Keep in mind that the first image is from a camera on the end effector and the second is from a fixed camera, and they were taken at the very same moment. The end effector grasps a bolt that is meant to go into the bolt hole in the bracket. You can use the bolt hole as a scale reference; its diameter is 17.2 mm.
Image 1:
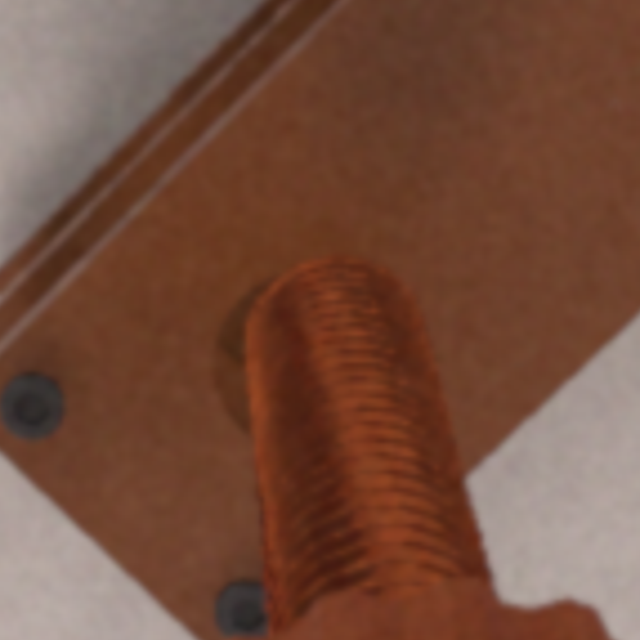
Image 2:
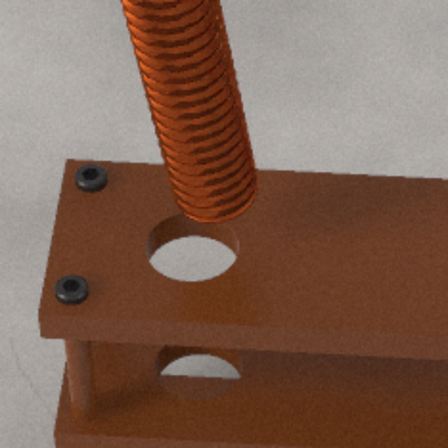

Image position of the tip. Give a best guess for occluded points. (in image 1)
(335, 338)
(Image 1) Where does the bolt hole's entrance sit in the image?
(306, 363)
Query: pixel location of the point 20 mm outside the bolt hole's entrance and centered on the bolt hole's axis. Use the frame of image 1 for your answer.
(321, 411)
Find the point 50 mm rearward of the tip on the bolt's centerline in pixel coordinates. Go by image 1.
(377, 586)
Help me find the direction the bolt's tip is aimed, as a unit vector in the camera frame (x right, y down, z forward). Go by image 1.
[0.00, -0.45, 0.89]
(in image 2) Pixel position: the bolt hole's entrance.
(192, 246)
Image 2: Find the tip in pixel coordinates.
(216, 191)
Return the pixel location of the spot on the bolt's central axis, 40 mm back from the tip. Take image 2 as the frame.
(179, 39)
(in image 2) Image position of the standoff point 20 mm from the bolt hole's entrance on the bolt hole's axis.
(188, 168)
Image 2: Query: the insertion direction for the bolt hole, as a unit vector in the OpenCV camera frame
[-0.01, 0.61, 0.79]
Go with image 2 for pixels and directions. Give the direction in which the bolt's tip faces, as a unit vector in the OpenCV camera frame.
[0.11, 0.53, 0.84]
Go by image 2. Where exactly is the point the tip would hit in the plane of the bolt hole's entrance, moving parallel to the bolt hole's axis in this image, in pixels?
(218, 238)
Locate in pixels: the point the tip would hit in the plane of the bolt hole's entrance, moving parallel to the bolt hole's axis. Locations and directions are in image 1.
(325, 311)
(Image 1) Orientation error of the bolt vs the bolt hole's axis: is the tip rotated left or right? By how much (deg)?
right, 0.7 degrees
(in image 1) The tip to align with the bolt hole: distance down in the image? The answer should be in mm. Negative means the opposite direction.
+5
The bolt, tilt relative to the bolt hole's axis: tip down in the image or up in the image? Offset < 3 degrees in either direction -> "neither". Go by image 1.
up
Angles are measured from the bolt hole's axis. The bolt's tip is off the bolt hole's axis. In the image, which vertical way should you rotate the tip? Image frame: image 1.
Down
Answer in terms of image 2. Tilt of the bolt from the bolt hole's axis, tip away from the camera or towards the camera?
away
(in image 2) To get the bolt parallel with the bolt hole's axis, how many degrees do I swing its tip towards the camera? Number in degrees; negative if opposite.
+4.9
